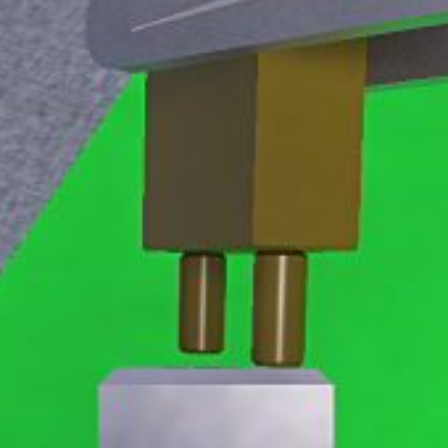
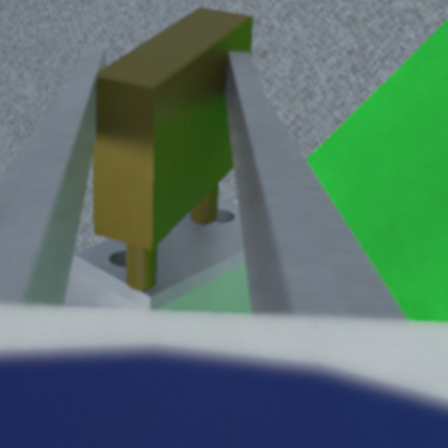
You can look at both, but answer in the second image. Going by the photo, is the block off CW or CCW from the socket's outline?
It's off 18° CCW.

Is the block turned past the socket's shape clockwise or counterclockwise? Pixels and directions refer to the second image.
counterclockwise

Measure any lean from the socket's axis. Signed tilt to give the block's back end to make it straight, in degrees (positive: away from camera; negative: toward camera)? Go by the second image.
+3°

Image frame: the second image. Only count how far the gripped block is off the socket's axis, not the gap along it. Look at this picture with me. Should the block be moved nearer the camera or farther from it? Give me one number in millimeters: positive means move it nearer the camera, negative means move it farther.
-7.7 mm

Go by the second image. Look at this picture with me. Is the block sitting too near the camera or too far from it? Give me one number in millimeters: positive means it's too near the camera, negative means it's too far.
+7.7 mm

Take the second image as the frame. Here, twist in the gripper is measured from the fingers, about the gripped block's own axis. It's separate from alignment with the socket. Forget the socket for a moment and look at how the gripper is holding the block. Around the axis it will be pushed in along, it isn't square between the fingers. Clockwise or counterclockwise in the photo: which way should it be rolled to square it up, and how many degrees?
counterclockwise, 26 degrees

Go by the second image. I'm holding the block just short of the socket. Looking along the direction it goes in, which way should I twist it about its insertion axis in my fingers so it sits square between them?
Counterclockwise

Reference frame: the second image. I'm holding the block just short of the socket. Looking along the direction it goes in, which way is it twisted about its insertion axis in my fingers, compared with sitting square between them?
Clockwise
